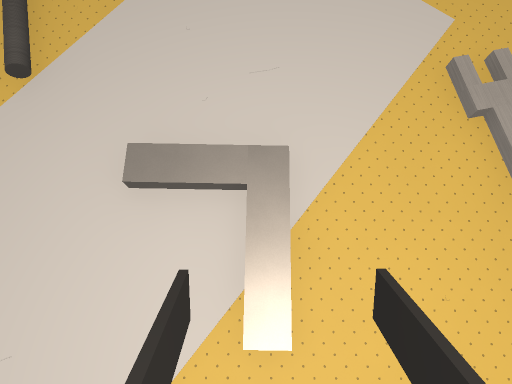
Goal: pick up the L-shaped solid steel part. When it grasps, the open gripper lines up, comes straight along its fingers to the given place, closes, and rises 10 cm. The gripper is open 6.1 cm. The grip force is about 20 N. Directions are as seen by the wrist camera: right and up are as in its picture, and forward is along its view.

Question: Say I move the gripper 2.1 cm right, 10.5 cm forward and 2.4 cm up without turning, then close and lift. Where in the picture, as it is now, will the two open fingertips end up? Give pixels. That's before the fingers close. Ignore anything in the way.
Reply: (254, 207) and (352, 207)

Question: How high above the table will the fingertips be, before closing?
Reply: 0.9 cm

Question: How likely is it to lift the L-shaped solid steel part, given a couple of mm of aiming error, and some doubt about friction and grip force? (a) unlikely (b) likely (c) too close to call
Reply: a
